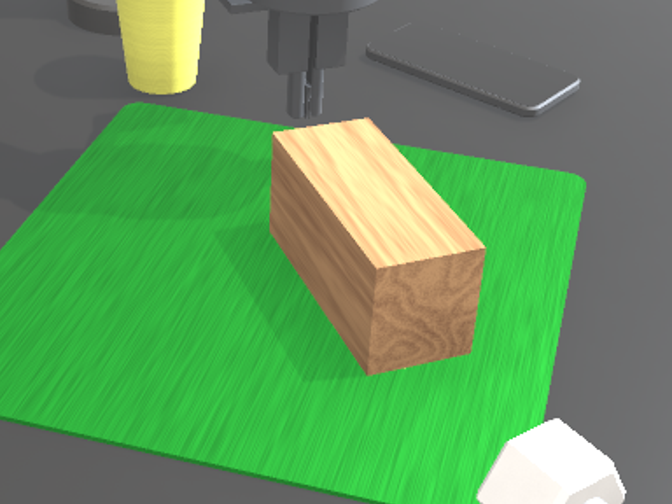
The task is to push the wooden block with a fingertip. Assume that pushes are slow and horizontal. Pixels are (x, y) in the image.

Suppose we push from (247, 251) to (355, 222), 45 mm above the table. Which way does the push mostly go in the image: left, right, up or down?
right

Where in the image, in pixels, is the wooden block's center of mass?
(367, 238)

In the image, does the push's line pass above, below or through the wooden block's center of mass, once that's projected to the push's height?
Through it

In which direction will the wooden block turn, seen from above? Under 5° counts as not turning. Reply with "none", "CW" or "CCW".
none
